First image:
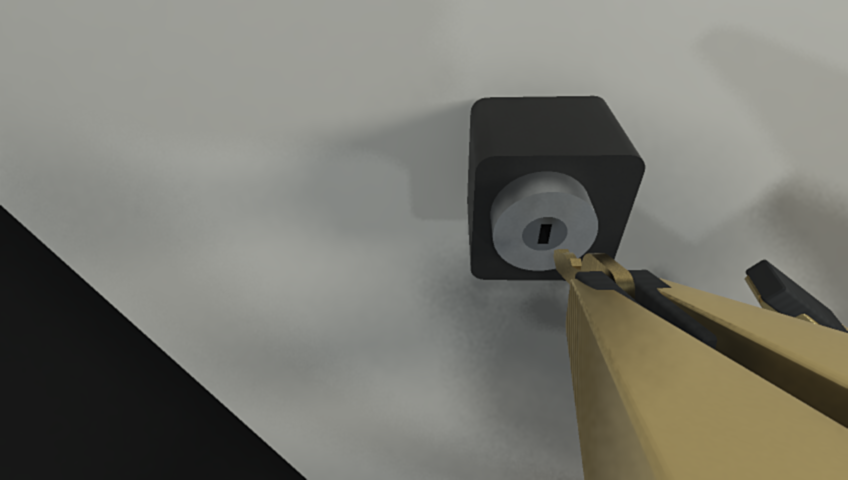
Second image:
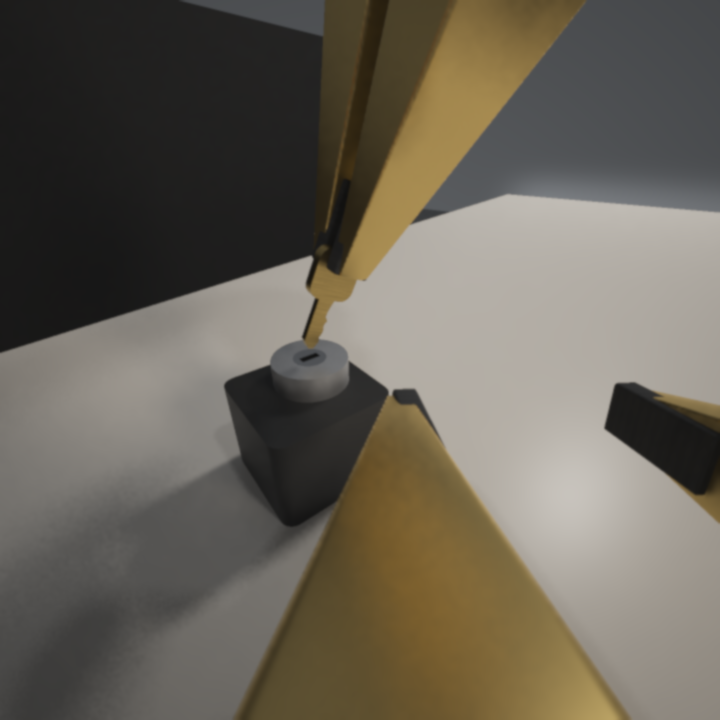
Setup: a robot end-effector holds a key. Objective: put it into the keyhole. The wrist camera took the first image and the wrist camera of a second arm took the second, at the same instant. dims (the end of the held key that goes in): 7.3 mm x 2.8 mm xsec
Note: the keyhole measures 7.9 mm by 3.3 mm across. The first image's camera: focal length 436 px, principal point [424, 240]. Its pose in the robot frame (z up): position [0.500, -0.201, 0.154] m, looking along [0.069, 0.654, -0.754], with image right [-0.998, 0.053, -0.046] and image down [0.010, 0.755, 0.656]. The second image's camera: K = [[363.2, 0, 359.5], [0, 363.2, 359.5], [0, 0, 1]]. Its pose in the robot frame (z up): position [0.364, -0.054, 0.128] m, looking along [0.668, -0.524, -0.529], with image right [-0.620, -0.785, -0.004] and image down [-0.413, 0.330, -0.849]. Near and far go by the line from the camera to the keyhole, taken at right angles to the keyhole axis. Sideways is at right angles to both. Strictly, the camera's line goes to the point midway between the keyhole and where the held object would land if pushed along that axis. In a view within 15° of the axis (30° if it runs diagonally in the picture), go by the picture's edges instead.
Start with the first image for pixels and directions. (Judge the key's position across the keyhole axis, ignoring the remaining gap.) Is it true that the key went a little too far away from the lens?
Yes
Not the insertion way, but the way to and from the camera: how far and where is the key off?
2.4 mm too far from the camera
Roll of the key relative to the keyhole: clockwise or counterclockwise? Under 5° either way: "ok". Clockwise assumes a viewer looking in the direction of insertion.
ok
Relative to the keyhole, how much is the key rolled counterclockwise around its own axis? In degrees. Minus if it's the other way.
-2
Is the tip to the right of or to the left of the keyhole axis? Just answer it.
right
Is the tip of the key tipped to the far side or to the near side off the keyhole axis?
far side
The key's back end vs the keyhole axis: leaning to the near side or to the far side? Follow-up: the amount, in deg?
19° to the near side
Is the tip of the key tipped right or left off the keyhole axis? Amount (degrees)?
13° left
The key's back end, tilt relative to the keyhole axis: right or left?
right
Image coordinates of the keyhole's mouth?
[544, 234]
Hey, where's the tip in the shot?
[558, 253]
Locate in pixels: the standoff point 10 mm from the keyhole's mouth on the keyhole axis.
[550, 257]
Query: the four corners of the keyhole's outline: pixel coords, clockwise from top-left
[540, 223], [552, 224], [548, 244], [537, 244]
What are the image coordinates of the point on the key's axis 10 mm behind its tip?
[571, 266]
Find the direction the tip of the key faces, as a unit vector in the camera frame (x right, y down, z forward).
[-0.06, -0.33, 0.94]
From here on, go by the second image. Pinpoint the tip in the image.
[308, 346]
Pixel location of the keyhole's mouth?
[309, 357]
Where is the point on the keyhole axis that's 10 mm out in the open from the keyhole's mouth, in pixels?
[307, 335]
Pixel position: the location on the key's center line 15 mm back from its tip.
[321, 310]
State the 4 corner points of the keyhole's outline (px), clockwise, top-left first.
[298, 358], [315, 352], [320, 356], [303, 362]
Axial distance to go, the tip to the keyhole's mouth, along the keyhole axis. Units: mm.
6.9 mm
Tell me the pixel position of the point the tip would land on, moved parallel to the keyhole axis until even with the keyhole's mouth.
[310, 361]
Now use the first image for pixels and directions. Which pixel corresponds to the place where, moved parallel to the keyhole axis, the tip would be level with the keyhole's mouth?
[554, 238]
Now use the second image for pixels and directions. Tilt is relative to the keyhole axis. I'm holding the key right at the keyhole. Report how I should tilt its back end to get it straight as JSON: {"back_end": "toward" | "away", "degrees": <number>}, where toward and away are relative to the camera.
{"back_end": "toward", "degrees": 4}
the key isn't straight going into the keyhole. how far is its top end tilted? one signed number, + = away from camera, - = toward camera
+4°
